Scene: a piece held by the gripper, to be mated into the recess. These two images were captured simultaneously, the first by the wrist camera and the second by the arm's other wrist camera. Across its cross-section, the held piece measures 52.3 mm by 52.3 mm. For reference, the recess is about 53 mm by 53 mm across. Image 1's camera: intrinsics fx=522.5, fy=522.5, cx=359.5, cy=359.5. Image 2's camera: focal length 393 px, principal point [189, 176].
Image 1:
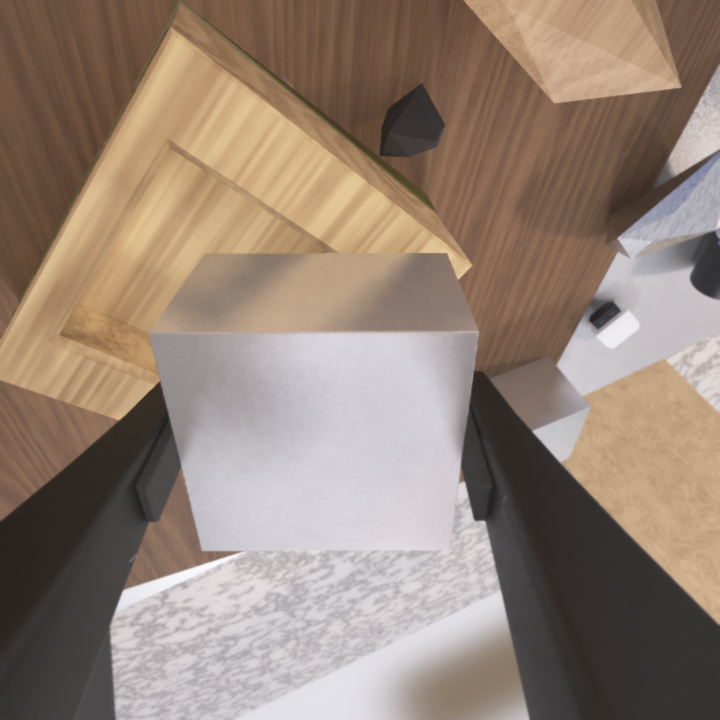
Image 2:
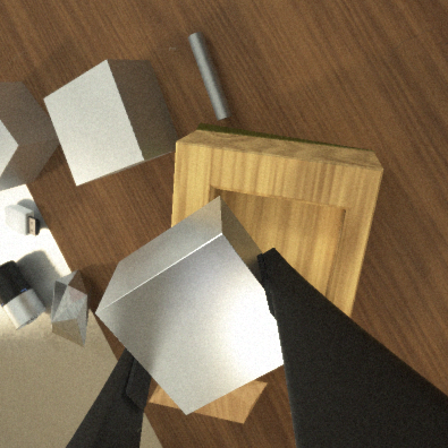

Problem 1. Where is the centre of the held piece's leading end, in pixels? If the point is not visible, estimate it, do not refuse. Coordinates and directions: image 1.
[330, 356]

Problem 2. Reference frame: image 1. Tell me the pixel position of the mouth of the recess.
[219, 311]

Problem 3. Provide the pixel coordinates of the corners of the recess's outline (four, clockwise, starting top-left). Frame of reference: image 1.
[170, 152], [372, 284], [252, 417], [56, 340]

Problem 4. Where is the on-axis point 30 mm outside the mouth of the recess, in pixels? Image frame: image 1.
[219, 398]

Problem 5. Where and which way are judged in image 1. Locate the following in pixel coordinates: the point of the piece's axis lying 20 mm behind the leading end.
[325, 405]

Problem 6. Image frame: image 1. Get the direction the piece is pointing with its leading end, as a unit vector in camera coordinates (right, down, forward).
[0.00, -0.52, 0.85]

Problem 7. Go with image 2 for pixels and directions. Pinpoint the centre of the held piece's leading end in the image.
[204, 275]

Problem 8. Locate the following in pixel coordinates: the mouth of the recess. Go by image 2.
[269, 258]

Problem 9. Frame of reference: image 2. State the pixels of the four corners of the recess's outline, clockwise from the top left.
[214, 189], [346, 211], [323, 326], [204, 296]

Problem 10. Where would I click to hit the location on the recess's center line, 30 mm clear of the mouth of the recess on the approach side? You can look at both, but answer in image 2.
[258, 296]

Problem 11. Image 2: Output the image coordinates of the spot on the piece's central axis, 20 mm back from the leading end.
[203, 303]

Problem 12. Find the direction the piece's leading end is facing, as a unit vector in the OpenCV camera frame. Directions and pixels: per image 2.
[0.06, -0.28, 0.96]

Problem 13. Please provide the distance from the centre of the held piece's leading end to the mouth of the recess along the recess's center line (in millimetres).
11

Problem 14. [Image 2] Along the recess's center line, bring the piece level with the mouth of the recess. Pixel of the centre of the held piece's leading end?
[211, 264]

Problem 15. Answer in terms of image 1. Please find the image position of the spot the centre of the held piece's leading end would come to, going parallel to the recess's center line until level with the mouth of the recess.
[323, 330]

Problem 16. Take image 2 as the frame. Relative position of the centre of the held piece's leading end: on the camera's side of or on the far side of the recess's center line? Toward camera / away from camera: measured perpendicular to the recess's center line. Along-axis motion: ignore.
far side

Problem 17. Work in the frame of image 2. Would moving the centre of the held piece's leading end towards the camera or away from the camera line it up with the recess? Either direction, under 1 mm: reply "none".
towards

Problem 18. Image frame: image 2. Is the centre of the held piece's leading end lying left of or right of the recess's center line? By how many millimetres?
22 mm left

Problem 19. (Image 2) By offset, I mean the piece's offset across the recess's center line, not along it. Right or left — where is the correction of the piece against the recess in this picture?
Right

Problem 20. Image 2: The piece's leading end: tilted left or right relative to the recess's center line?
left

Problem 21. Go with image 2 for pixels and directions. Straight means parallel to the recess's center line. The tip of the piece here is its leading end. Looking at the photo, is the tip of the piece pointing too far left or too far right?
It's pointing too far left.

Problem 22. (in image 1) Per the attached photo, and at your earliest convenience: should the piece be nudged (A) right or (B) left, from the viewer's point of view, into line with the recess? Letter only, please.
B

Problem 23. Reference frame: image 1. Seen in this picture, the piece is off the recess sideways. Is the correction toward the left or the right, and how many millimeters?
Toward the left, 25 mm
